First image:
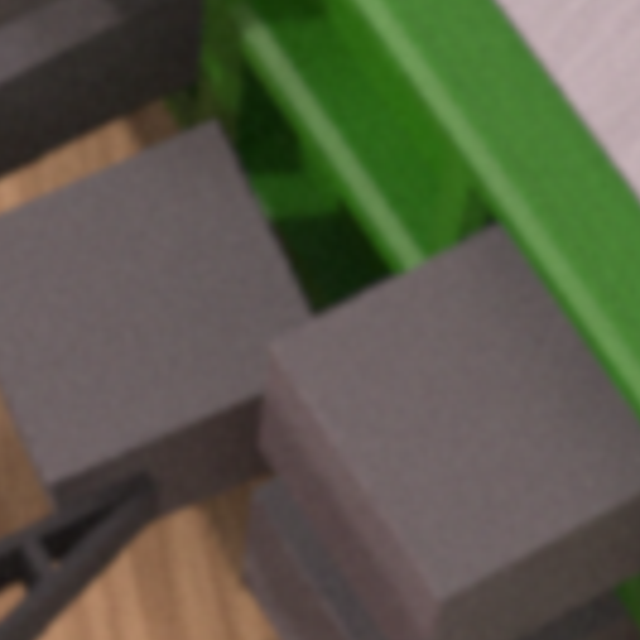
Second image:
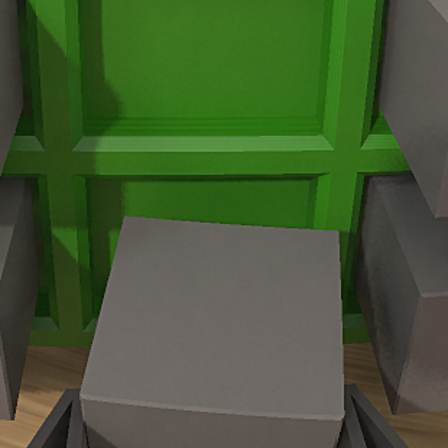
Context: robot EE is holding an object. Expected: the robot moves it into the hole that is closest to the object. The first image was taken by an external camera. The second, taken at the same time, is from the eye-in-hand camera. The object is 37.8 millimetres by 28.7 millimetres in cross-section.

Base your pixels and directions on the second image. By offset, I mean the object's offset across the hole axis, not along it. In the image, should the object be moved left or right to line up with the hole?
Left

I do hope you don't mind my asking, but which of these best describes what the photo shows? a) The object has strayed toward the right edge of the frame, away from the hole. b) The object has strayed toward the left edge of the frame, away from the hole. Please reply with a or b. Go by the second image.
a

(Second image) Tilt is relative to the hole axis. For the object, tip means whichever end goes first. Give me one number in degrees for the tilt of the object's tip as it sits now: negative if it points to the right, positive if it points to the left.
-8.4°

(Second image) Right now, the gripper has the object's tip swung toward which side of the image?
Right

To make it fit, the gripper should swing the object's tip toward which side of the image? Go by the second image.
Left

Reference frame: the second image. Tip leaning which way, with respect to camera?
Toward the camera.

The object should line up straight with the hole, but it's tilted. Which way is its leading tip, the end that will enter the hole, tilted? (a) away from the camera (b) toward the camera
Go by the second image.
b

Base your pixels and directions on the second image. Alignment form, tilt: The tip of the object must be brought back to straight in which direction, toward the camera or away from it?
The tip must be brought back 7.4° away from the camera.
